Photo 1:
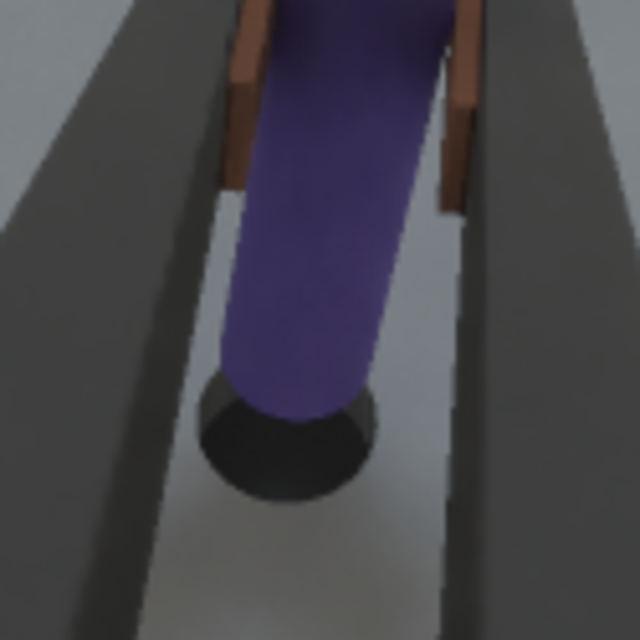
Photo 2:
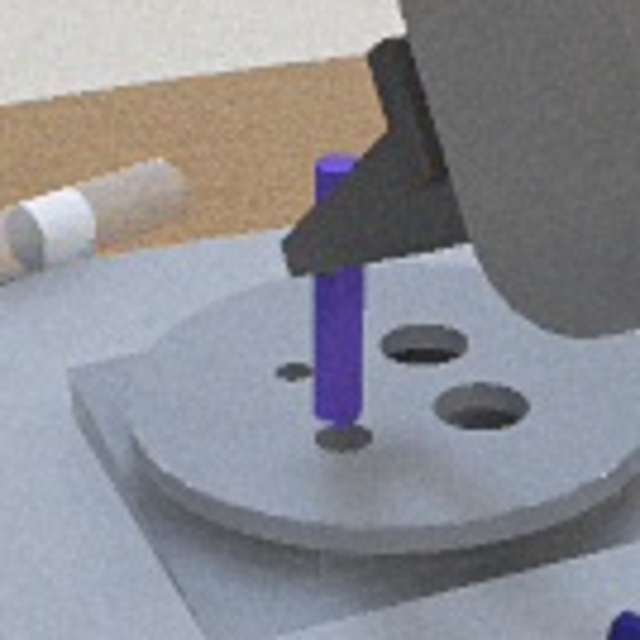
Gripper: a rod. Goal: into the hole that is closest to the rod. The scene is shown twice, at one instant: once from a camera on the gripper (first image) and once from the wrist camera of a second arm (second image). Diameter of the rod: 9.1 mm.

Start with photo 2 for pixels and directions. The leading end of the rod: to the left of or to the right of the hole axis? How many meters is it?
0.001 m left
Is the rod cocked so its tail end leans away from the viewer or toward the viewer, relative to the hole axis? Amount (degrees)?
1 degree away
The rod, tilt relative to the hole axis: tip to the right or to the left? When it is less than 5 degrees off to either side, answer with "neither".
neither
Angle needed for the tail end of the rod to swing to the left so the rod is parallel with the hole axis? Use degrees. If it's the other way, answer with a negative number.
3
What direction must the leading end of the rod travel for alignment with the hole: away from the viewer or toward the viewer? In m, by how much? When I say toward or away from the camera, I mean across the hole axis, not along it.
0.002 m toward
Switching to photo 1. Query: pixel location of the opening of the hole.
(287, 420)
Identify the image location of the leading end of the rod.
(296, 351)
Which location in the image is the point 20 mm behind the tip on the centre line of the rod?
(333, 165)
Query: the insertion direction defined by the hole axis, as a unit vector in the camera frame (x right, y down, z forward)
[-0.10, 0.65, 0.75]
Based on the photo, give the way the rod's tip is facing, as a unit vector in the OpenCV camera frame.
[-0.16, 0.64, 0.75]
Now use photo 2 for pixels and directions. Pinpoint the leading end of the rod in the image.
(337, 412)
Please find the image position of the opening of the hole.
(343, 437)
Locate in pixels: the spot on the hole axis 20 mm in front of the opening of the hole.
(338, 342)
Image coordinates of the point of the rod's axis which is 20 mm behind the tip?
(338, 314)
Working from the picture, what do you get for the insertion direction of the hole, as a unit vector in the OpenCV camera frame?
[0.02, 0.79, 0.62]
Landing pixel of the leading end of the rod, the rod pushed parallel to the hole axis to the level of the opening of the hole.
(338, 432)
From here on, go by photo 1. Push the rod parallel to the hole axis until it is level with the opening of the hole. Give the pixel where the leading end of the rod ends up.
(293, 387)
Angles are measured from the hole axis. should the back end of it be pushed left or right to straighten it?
left
